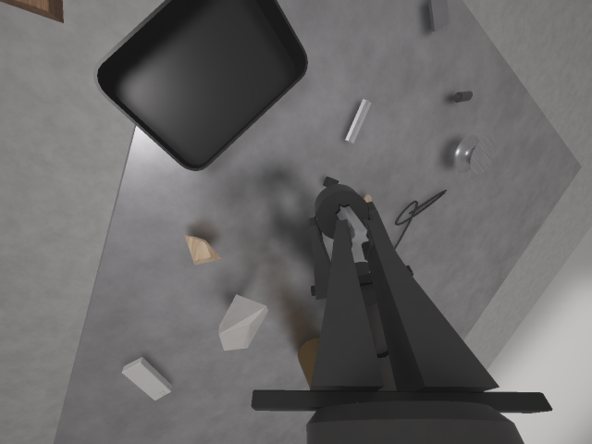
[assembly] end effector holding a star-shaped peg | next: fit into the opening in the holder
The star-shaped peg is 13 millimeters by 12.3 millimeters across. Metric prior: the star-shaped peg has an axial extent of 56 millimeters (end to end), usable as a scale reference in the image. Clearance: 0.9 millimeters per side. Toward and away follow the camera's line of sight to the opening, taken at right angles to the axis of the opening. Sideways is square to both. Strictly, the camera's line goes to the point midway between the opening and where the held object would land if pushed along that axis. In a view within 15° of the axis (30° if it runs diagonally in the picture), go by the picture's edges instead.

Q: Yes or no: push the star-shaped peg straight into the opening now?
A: Yes. It's lined up and straight, so guide it straight in.

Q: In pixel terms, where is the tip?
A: (344, 211)

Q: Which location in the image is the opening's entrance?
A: (343, 210)

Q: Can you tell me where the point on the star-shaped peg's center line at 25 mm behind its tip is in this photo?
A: (350, 221)

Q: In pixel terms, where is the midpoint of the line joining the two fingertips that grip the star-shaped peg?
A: (353, 227)

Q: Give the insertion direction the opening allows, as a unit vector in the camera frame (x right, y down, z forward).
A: [0.01, -0.35, 0.94]

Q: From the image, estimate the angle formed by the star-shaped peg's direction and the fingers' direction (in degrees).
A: 25

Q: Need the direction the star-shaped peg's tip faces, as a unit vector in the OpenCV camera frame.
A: [0.01, -0.35, 0.94]

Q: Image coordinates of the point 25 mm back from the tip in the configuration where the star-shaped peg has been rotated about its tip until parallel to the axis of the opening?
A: (350, 221)

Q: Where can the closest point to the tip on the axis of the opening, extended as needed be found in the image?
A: (344, 211)
